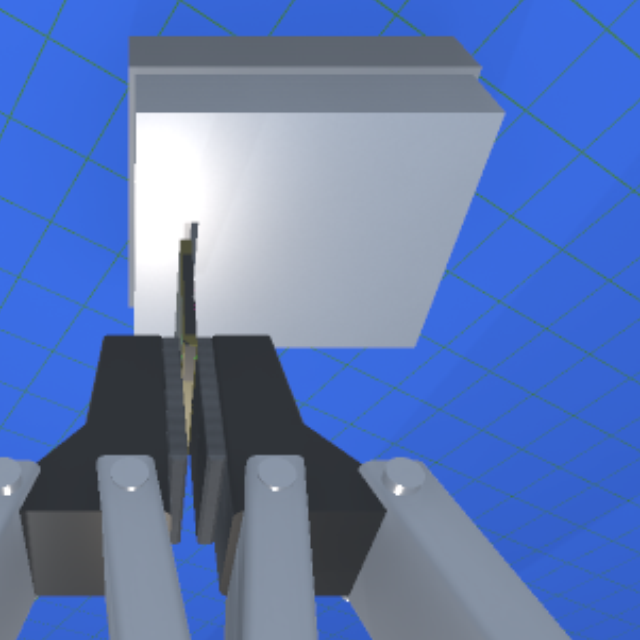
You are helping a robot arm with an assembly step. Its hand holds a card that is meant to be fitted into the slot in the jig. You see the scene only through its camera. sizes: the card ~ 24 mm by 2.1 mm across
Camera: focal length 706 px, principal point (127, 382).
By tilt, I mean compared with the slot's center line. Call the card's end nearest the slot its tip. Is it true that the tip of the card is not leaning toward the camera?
Yes
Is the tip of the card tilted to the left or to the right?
The tip is tilted to the right.
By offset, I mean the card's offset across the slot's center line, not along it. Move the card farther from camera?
Yes
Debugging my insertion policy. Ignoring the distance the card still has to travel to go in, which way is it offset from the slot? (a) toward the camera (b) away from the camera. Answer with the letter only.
a
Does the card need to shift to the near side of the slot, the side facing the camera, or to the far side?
far
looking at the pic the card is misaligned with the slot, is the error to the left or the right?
to the left
